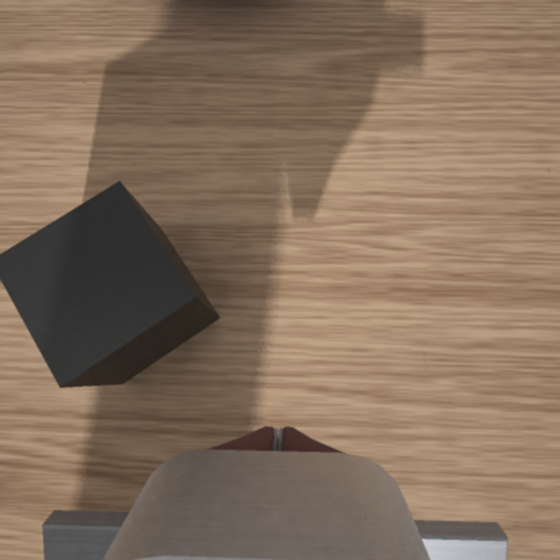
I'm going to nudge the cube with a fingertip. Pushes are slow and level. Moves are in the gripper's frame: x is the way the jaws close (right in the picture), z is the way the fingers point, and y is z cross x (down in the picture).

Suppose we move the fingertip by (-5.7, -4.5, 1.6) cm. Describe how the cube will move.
It slides along with almost no turn.

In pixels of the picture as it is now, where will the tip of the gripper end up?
(129, 308)

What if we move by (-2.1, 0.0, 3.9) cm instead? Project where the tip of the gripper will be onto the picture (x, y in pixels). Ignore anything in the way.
(233, 401)

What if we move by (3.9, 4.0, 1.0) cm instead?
(380, 534)
